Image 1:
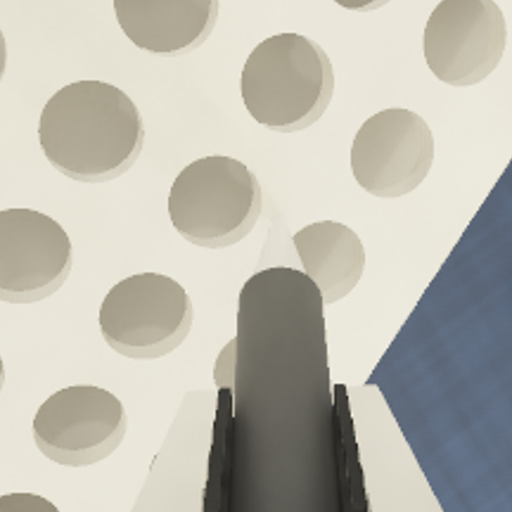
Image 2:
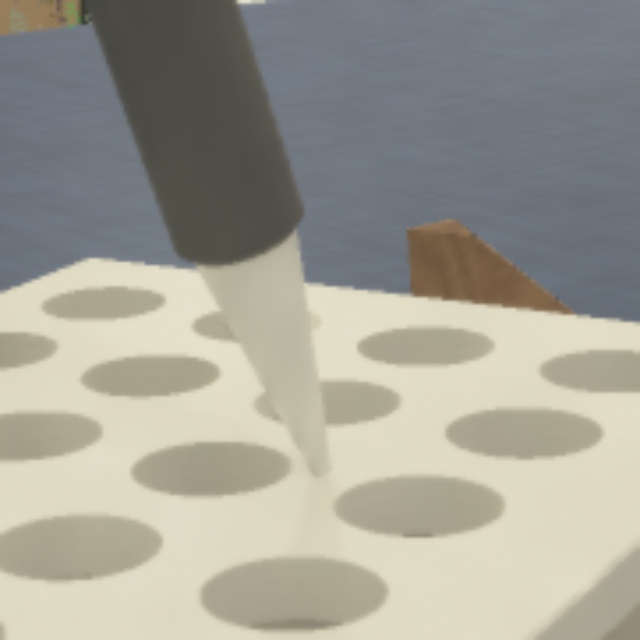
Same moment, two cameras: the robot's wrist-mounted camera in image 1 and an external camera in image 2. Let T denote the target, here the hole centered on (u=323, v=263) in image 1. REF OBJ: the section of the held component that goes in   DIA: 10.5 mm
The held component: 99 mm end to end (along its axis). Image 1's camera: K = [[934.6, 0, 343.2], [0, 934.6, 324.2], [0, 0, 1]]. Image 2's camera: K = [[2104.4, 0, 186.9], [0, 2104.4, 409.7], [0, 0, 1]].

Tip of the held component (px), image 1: (278, 218)
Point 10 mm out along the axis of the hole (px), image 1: (341, 281)
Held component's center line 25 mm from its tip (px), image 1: (280, 292)
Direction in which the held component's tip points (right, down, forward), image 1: [-0.07, -0.55, 0.83]
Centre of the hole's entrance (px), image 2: (419, 505)
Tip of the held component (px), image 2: (321, 470)
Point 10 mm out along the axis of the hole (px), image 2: (417, 406)
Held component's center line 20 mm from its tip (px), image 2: (263, 301)
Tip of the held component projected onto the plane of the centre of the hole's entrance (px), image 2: (322, 475)
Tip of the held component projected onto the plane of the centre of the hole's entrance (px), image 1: (277, 218)

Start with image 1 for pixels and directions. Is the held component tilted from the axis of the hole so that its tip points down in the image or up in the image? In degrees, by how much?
10.5° up

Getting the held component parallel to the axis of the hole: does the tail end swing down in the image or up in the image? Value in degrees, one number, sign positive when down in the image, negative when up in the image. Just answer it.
-10.5

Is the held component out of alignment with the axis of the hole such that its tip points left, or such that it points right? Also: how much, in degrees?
15.6° right

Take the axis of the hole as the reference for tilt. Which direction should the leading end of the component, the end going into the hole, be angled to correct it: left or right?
left

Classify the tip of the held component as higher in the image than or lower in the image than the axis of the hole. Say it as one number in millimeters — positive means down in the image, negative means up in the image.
-9.6

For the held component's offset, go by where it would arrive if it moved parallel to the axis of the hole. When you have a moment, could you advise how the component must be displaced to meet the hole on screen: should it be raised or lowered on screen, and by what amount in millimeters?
Lowered, 9.6 mm

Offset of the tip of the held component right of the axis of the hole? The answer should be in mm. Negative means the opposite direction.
-8.5

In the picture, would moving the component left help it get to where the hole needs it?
No
